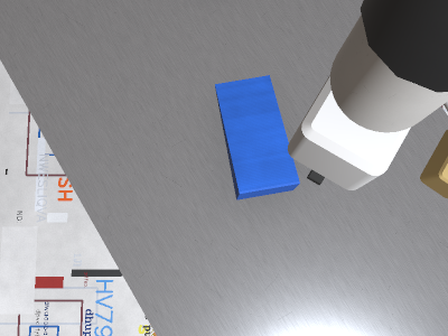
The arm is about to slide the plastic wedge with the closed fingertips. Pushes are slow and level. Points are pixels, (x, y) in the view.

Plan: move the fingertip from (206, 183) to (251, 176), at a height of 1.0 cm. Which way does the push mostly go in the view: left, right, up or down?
right

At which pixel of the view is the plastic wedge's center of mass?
(257, 149)

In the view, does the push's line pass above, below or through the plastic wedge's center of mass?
Below it

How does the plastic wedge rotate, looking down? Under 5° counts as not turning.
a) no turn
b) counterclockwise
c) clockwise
b
